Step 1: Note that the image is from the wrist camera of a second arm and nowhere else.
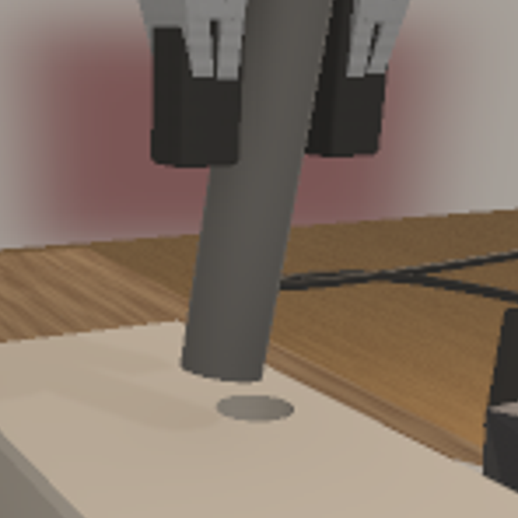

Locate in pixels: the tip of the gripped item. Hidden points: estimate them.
(221, 371)
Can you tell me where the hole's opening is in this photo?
(254, 407)
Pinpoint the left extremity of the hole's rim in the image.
(214, 406)
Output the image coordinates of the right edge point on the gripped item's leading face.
(262, 378)
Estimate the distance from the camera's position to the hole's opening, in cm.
16.4 cm
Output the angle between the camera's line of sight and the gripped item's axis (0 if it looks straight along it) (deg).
78°
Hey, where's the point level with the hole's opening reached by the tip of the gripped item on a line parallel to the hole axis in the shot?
(218, 426)
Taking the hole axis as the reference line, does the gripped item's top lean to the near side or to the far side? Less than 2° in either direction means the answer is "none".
Far side
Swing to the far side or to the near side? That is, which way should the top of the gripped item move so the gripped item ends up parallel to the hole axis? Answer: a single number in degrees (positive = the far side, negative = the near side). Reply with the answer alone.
-6
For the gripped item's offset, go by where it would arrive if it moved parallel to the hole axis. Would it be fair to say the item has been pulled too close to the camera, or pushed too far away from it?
pulled
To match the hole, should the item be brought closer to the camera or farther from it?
Farther
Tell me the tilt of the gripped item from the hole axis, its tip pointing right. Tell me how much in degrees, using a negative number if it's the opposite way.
-7
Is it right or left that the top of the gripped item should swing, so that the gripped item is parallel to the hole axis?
Left
